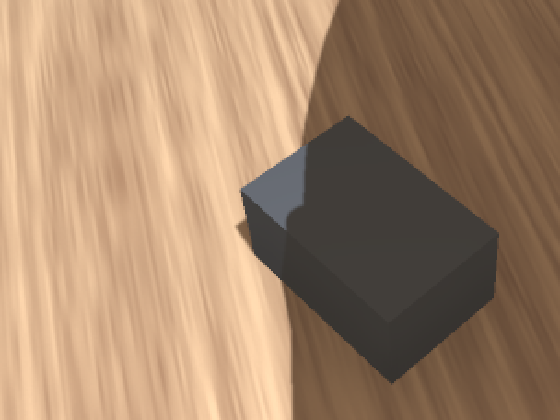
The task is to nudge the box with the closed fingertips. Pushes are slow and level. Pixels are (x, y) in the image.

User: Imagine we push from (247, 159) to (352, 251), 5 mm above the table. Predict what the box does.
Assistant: It slides along with almost no turn.
